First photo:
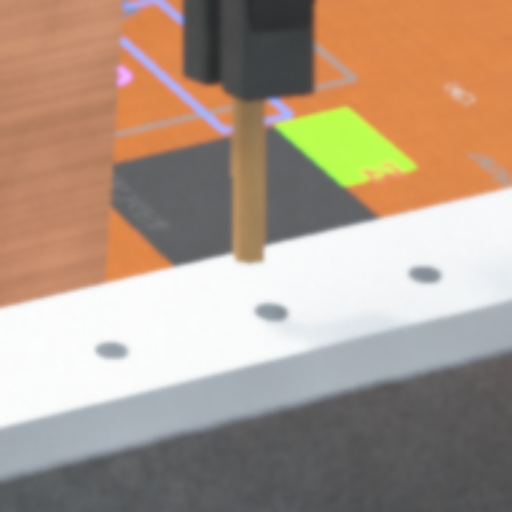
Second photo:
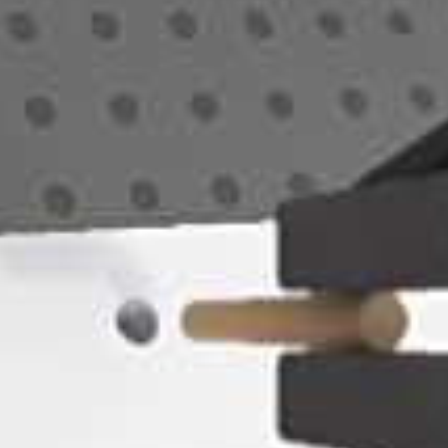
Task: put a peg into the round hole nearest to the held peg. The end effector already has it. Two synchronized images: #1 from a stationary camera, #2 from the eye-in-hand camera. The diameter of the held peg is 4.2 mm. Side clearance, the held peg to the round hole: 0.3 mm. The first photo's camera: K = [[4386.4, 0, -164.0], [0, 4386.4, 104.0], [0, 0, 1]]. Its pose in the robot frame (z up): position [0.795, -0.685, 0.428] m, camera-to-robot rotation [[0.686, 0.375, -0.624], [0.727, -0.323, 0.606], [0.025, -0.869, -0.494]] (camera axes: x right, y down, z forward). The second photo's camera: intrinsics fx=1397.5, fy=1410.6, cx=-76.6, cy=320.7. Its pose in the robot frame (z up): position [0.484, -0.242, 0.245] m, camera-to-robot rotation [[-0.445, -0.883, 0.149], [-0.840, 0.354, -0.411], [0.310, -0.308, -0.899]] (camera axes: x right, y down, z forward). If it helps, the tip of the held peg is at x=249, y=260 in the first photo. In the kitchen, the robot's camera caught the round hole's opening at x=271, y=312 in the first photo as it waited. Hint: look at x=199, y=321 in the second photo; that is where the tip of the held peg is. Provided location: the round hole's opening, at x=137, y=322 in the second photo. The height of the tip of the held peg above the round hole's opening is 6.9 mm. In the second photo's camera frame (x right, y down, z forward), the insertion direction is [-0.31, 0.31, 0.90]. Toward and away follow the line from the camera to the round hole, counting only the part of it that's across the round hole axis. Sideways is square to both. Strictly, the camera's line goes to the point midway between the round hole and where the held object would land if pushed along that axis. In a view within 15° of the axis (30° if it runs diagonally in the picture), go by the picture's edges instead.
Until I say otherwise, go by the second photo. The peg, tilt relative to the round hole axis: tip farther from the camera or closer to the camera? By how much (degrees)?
farther, 12°
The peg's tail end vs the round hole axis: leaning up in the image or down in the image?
down
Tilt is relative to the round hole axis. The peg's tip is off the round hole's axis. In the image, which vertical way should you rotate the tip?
Down
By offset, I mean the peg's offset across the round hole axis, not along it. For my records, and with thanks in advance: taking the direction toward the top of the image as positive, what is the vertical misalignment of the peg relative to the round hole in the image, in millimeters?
-3.1 mm
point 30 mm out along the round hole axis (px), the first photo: x=289, y=107
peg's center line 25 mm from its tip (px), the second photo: x=349, y=321
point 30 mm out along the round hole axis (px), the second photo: x=311, y=201
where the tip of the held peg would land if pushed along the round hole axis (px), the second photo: x=164, y=343
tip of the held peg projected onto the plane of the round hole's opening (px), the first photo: x=245, y=307
